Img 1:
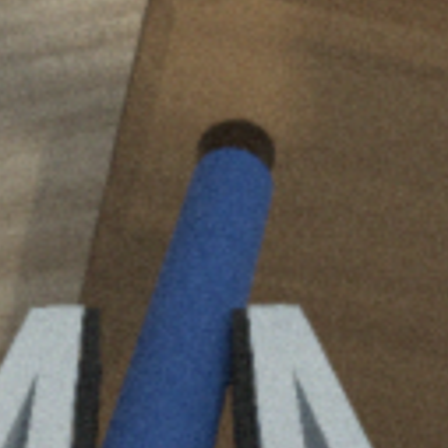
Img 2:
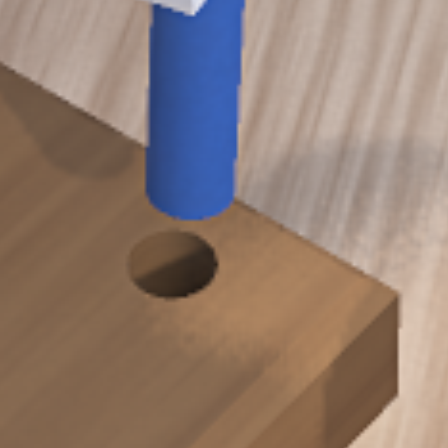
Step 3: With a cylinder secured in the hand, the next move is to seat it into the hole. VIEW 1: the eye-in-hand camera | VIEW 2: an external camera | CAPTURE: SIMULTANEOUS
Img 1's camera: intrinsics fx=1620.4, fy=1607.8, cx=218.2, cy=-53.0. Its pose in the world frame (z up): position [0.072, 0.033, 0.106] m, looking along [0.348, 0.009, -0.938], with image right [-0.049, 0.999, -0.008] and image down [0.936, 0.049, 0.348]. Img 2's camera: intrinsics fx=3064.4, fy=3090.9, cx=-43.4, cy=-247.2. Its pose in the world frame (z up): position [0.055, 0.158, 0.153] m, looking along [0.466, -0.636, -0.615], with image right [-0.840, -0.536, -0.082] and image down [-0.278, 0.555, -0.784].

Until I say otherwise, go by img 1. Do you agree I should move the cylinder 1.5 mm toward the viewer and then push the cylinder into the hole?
No. That move goes the wrong way. Swing the cylinder's rear end 8° to the right, pivoting on its tip. Shift the cylinder 1.5 mm away from the viewer. Then push it straight in.
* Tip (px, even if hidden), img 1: x=233, y=182
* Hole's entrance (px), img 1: x=235, y=155
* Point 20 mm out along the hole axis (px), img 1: x=236, y=296
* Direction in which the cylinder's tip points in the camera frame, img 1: [0.14, -0.34, 0.93]
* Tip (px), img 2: x=189, y=195
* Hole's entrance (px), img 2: x=172, y=264
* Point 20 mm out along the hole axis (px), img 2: x=160, y=51
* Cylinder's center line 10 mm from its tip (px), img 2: x=194, y=76
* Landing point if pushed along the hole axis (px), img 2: x=193, y=269
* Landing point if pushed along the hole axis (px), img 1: x=233, y=137
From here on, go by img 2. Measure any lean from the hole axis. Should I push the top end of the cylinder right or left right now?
Left
